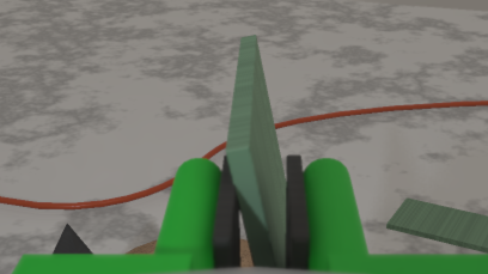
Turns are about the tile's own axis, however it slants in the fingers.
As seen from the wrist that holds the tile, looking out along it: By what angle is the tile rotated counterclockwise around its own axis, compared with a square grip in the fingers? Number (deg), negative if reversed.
11

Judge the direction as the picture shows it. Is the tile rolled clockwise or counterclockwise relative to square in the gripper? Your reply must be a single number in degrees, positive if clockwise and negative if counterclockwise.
-11

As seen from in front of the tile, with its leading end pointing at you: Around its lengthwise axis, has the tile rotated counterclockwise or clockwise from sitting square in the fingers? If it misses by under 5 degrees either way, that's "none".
clockwise

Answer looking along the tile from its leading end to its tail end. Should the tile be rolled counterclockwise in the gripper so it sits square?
yes
